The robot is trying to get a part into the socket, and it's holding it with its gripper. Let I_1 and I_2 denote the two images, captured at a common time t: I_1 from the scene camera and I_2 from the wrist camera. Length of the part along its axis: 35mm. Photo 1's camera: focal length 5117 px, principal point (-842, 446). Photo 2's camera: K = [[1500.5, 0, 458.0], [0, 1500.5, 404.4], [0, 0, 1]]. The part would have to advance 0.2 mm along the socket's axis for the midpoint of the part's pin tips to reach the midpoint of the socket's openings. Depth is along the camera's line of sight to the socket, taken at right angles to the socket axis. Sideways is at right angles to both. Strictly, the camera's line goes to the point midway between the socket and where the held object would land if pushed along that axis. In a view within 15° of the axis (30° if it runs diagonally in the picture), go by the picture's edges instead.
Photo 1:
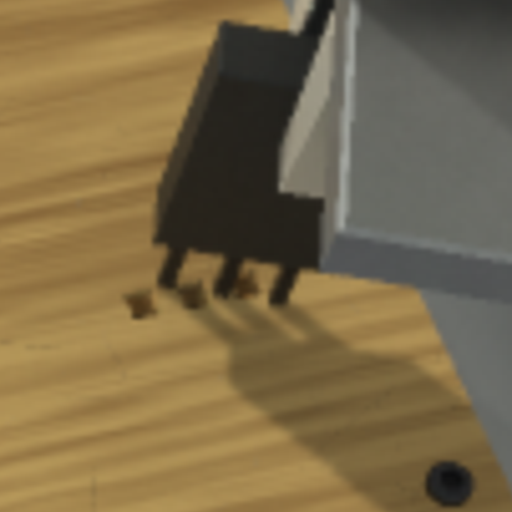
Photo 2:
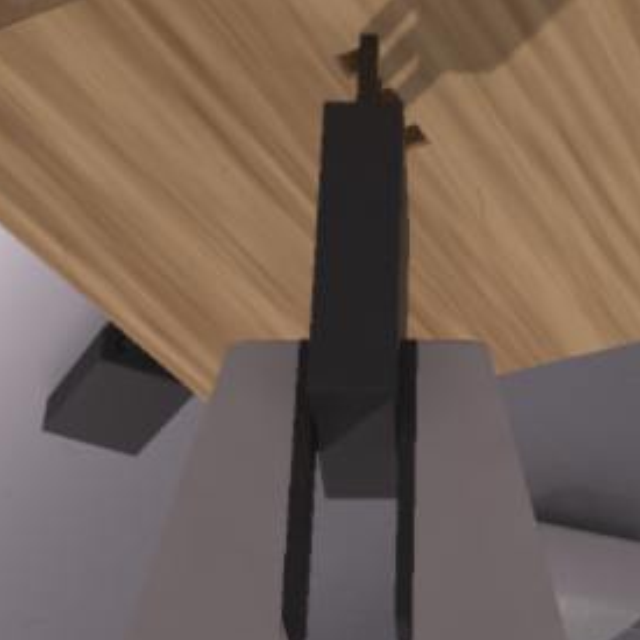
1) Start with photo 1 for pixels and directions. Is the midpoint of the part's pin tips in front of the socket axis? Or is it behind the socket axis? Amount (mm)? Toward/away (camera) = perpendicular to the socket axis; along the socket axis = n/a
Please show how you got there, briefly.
Photo 1: leading end at (221, 290), socket at (195, 294)
Photo 2: leading end at (372, 84), socket at (384, 101)
Let g be the gap along the axis, d the offset away from photo 1's camera, and s the offset to the right in photo 1
s ≈ 2.0 mm
In photo 1 it looks 1.2 mm out along the axis: 0.6 g + 0.8 d = 1.2
In photo 2 it looks -1.4 mm out along the axis: 0.74 g - 0.12 d - 0.66 s = -1.4
Solving: g = 0.1 mm, d = 1.4 mm
Answer: 1.4 mm behind
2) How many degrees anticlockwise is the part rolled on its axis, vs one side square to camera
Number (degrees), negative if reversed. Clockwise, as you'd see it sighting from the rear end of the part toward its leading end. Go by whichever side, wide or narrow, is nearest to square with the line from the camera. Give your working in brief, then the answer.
Across its leading end, its midline runs from (157, 279) to (284, 301)
Square to the camera, that would run from (160, 266) to (281, 314)
So it's rolled about 15° anticlockwise
Answer: 15
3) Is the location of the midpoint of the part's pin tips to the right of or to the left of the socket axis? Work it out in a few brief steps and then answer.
Leading end at (221, 290), socket at (195, 294)
Gap along the axis ≈ 0.2 mm
Pushed straight in, it lands at (220, 291)
Its miss has a component of 22.4 px to the right
Scale that way ≈ 11.16 px/mm
Offset = 22.4 / 11.16 = 2.0 mm
Answer: right
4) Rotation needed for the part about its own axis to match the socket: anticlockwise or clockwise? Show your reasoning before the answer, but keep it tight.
Across its leading end, its midline runs from (157, 279) to (284, 301)
Matched to the socket, that would run from (161, 302) to (280, 278)
So it's rolled about 24° clockwise
Answer: anticlockwise
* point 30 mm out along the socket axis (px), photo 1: (273, 101)
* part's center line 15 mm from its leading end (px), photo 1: (259, 196)
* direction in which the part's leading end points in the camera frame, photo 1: [-0.05, 0.53, 0.85]
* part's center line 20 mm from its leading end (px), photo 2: (364, 278)
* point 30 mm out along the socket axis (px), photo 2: (373, 403)
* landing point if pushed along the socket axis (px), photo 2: (372, 82)
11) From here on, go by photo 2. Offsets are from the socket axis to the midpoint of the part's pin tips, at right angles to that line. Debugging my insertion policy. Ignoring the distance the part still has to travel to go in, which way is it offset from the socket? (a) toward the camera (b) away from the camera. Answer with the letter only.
a
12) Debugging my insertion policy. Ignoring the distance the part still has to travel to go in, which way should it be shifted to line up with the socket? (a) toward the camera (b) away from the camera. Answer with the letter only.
b
